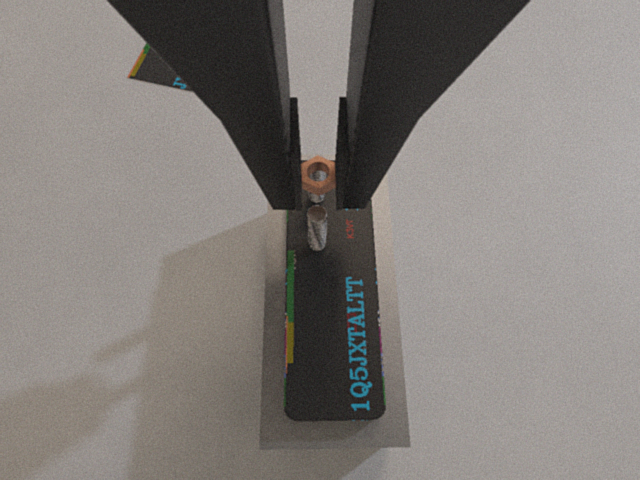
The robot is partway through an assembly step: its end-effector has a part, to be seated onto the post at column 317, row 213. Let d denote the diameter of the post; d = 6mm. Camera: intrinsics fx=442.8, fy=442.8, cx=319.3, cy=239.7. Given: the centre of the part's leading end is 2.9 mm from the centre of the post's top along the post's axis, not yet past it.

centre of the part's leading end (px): (318, 180)
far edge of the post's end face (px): (317, 204)
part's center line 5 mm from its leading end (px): (318, 171)
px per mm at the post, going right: 3.4
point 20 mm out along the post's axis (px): (317, 178)
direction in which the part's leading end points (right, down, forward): [0.04, 0.39, 0.92]
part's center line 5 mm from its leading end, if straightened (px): (318, 171)
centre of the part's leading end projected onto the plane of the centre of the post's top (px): (318, 185)
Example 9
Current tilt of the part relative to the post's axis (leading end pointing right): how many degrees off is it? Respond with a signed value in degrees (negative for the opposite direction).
2.5
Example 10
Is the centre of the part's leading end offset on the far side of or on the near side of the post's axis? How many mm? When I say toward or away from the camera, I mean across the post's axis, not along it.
10 mm to the far side
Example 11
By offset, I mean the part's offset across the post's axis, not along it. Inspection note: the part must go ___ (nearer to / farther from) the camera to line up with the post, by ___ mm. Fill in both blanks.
Nearer to, 10 mm
